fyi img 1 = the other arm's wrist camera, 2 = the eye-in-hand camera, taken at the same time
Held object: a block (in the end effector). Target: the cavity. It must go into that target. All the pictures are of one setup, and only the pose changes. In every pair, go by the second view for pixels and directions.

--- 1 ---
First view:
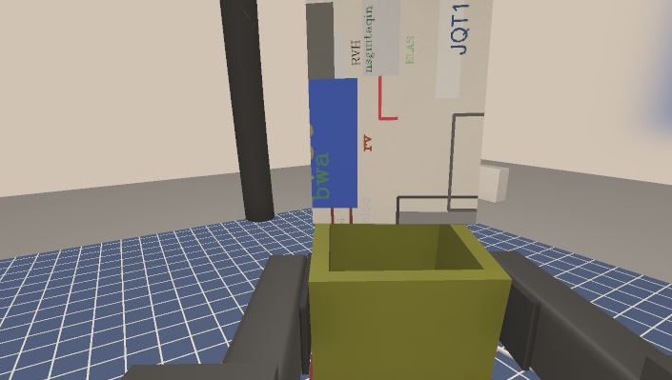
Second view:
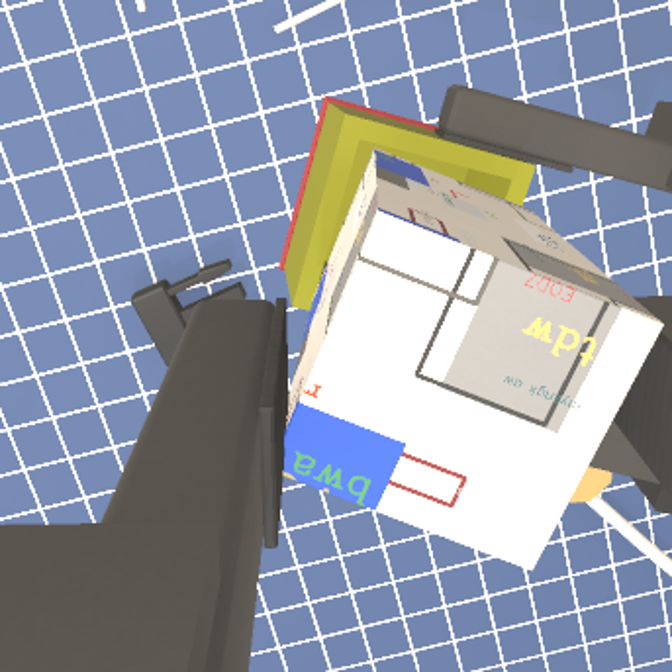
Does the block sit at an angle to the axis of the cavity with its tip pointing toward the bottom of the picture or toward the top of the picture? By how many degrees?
Down, 2°
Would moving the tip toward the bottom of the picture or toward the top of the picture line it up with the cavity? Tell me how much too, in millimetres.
Up, 2 mm
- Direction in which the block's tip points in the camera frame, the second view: [0.05, -0.23, 0.97]
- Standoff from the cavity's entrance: 10 mm

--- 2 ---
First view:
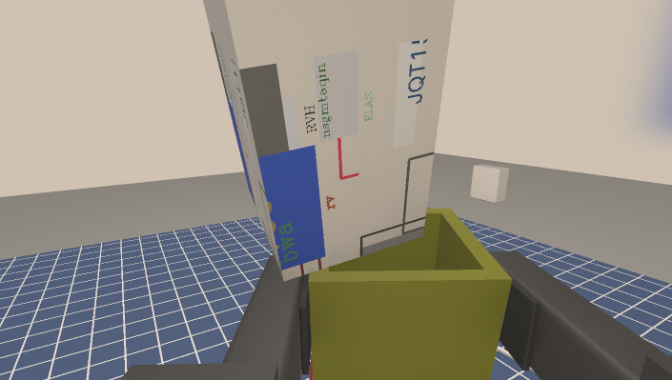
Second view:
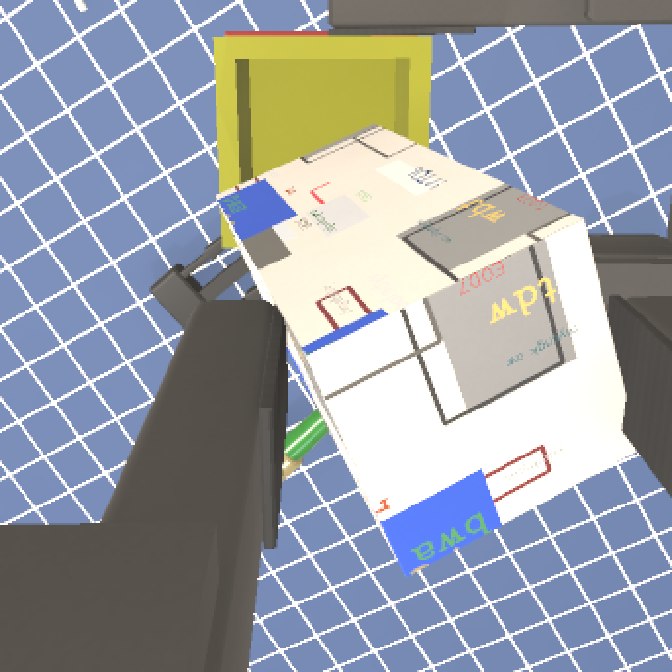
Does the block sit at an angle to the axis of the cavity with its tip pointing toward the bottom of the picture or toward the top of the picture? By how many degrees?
Up, 2°
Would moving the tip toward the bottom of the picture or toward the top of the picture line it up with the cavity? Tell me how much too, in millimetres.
Up, 21 mm
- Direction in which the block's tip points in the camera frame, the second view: [-0.28, -0.30, 0.91]
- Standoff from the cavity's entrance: 8 mm

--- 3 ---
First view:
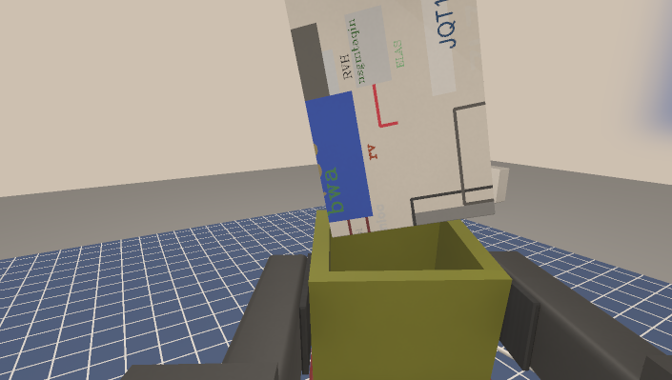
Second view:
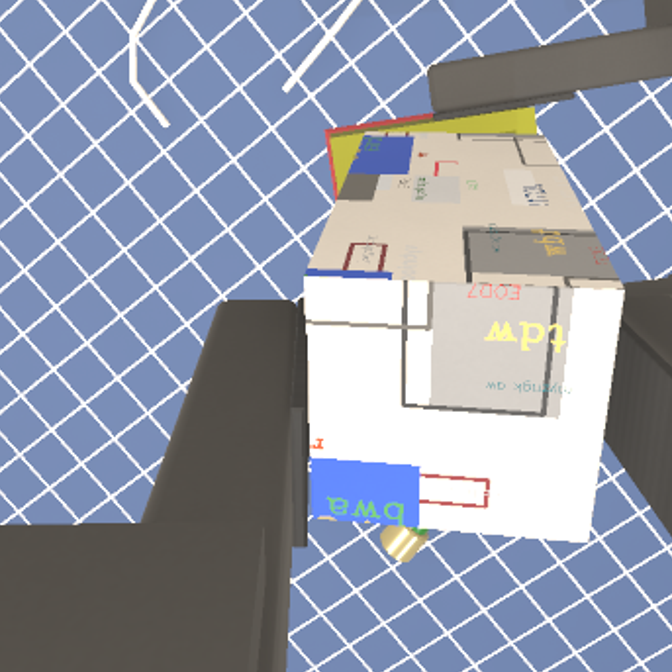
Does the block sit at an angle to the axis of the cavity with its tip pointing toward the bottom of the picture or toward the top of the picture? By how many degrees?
Up, 12°
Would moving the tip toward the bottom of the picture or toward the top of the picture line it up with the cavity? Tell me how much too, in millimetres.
Down, 4 mm
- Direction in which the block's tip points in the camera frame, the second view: [0.14, -0.37, 0.92]
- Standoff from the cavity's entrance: 10 mm
